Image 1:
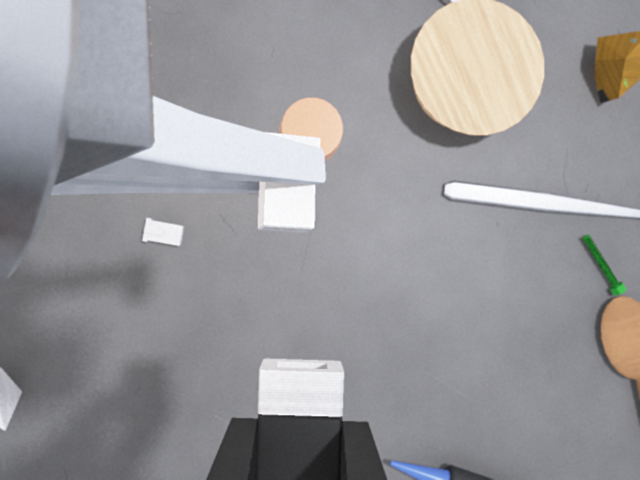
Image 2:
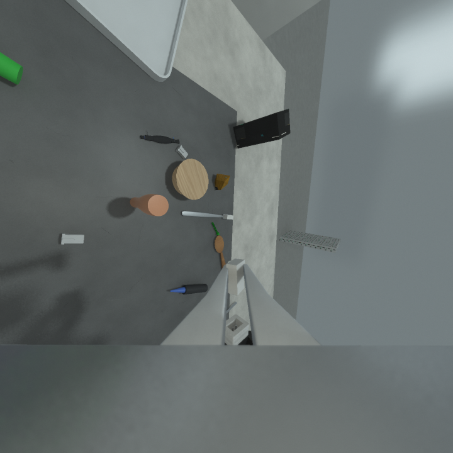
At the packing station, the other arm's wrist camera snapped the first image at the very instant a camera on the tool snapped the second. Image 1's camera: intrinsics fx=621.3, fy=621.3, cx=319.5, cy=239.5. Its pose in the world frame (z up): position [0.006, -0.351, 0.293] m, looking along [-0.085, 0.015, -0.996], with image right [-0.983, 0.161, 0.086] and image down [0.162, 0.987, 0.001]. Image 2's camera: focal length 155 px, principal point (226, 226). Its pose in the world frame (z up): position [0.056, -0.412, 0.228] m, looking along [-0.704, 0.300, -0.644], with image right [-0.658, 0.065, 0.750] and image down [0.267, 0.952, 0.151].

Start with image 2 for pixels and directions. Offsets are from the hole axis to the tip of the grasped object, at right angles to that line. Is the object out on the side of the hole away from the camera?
No

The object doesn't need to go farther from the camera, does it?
Yes, it does.

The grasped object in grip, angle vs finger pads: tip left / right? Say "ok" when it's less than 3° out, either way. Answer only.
ok

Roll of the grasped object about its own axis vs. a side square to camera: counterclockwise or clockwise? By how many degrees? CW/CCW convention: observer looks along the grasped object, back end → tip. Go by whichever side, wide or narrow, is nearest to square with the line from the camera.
Clockwise, 26°

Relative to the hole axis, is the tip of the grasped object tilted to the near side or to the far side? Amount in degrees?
Near side, 3°

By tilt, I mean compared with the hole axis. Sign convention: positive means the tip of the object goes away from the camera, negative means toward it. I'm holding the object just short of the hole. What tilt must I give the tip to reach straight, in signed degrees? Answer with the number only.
3

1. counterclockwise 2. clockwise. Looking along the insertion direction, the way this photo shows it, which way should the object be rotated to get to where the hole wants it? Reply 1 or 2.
2

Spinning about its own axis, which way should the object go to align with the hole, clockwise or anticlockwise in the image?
It should go clockwise.

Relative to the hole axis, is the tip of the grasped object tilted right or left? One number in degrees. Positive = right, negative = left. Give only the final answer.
+5

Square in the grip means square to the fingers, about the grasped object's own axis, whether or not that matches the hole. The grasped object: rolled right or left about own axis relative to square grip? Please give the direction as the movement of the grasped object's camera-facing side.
Left
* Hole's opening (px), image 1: (302, 365)
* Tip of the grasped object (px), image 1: (285, 229)
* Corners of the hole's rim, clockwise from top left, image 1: (277, 361), (326, 363), (327, 369), (275, 367)
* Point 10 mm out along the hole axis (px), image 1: (303, 310)
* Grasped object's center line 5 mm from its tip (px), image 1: (286, 202)
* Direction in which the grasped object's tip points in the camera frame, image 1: [-0.02, 0.99, -0.12]
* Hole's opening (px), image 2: (234, 324)
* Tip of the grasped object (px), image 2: (236, 291)
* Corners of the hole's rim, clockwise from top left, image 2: (225, 325), (236, 318), (243, 323), (232, 331)
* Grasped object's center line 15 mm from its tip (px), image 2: (235, 264)
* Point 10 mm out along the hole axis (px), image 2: (235, 309)
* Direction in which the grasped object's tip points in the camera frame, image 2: [0.03, 1.00, 0.08]
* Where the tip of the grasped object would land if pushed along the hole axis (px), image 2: (233, 330)
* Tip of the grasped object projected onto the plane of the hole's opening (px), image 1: (280, 367)

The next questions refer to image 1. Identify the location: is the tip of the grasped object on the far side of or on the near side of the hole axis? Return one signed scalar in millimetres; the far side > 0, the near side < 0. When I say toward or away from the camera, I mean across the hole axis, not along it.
-2.6

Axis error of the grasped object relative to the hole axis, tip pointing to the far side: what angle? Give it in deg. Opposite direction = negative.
-6

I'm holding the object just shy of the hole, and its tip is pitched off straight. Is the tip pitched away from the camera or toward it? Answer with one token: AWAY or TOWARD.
TOWARD
